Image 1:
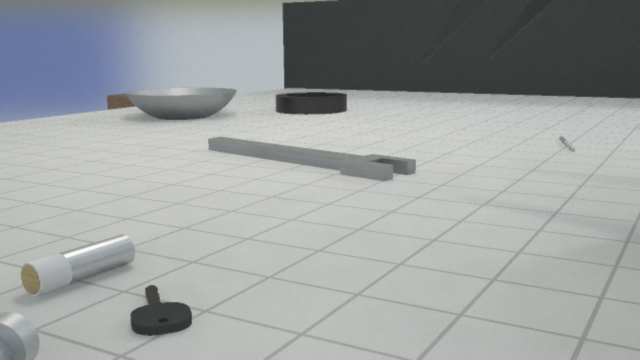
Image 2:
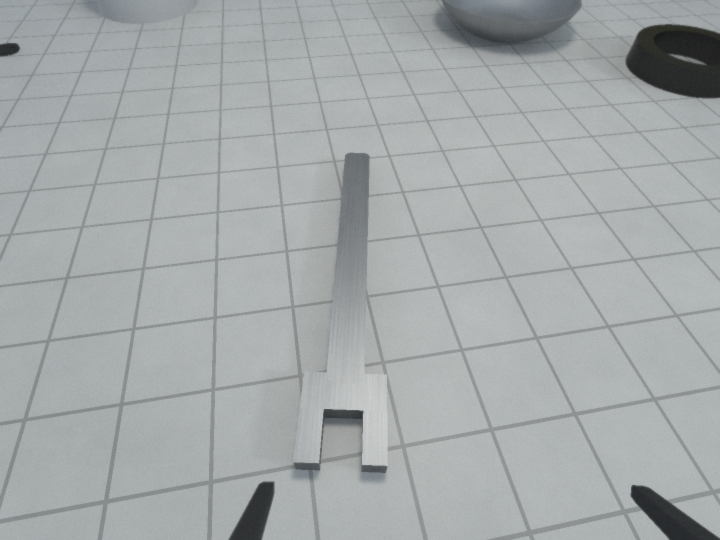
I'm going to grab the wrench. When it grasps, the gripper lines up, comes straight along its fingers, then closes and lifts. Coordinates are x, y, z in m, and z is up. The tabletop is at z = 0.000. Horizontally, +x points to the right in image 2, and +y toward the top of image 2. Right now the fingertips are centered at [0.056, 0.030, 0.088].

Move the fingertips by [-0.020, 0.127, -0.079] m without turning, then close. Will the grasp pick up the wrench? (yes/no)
yes

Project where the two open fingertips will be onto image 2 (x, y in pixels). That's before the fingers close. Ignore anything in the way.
[284, 283] and [444, 286]

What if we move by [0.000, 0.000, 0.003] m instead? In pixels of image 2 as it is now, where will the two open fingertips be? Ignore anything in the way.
[273, 484] and [636, 488]

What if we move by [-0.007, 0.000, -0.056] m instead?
[275, 527] and [534, 529]

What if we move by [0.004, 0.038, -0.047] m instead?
[312, 412] and [545, 415]

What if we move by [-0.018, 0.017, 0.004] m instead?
[214, 416] and [549, 420]

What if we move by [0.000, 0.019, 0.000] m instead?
[282, 415] and [605, 419]

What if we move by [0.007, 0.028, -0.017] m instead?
[312, 408] and [592, 412]
